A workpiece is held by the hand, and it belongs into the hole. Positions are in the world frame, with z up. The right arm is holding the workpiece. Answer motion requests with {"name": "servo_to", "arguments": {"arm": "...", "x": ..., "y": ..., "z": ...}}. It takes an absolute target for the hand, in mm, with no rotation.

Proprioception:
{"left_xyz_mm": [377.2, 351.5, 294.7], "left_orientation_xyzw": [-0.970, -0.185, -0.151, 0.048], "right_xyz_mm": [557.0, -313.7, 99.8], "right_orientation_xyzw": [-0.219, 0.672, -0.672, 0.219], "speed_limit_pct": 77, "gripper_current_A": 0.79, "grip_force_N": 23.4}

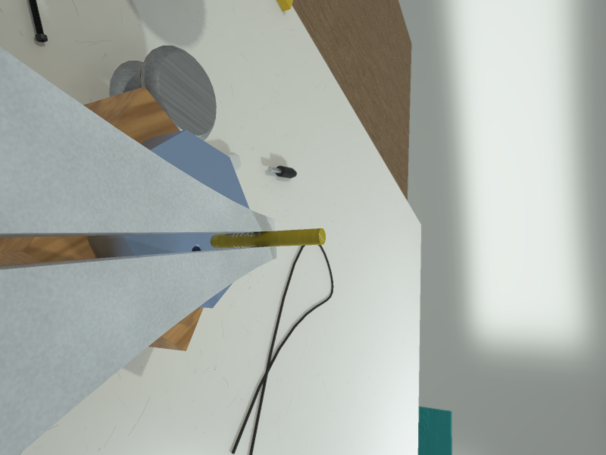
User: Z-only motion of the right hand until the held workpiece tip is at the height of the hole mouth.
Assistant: {"name": "servo_to", "arguments": {"arm": "right", "x": 557.0, "y": -313.7, "z": 88.1}}
